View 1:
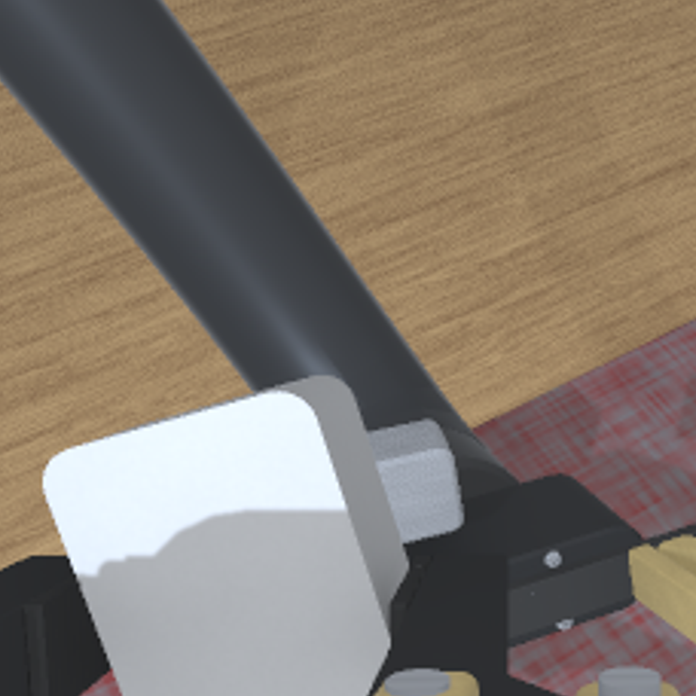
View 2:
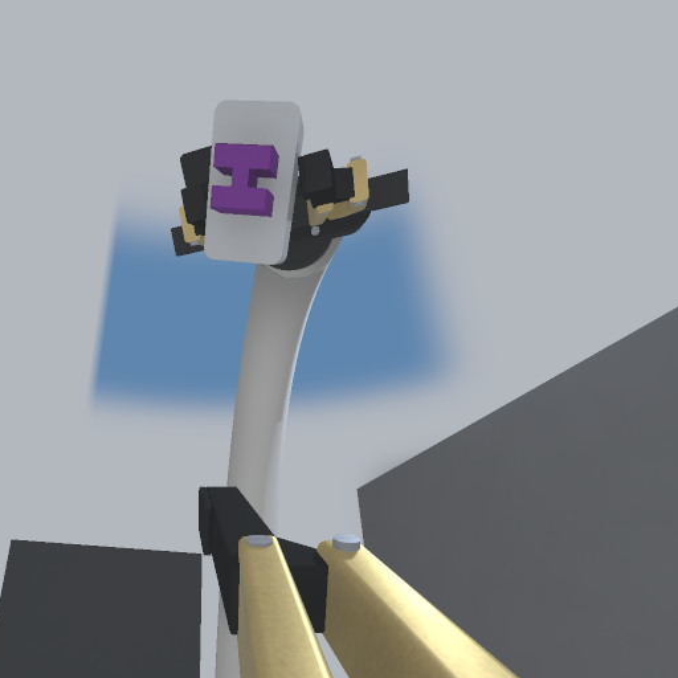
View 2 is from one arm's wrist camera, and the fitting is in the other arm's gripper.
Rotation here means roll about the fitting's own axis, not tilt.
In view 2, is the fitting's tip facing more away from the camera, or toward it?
toward
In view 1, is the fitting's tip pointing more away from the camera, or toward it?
away
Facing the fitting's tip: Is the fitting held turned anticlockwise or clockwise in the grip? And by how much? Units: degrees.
clockwise, 16.4°
